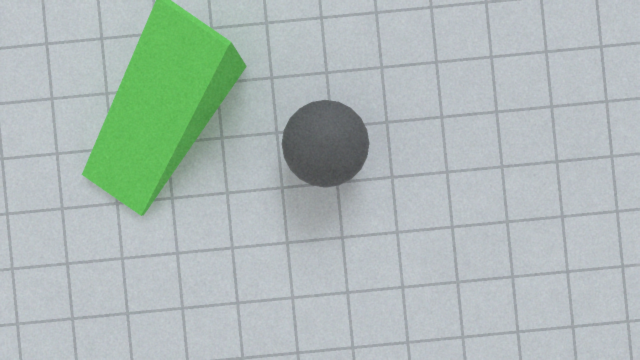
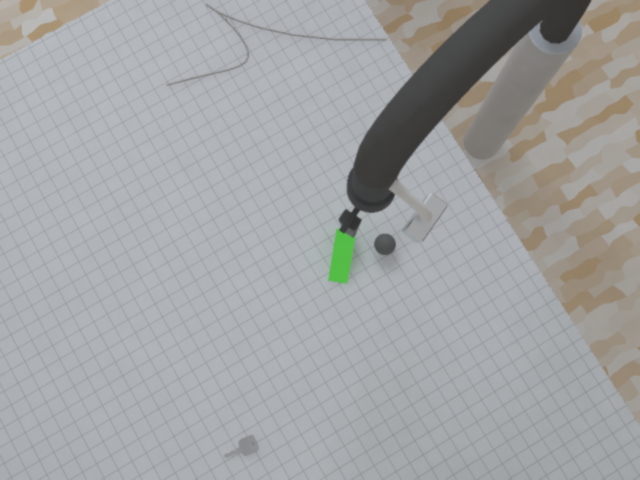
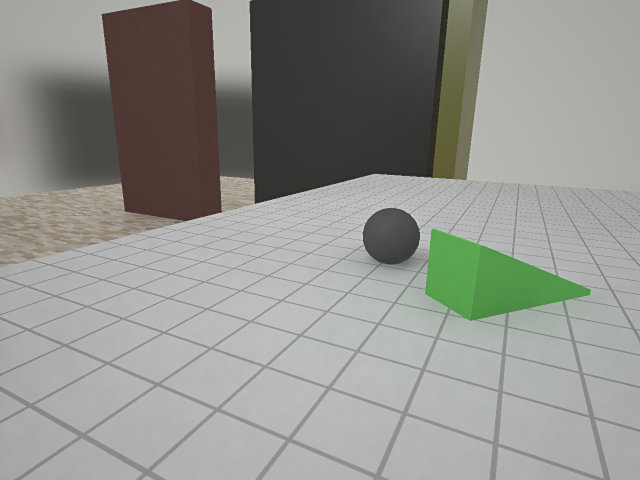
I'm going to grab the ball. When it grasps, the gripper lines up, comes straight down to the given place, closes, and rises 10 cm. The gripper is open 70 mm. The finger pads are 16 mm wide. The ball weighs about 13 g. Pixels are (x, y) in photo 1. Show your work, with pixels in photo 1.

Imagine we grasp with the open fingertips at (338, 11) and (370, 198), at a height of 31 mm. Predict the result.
Way in: clear.
The fingers overlap it by 3 mm from their tips.
They meet a corner or a slope.
That's too steep for friction to hold.
Answer: It slips out as the fingers close.
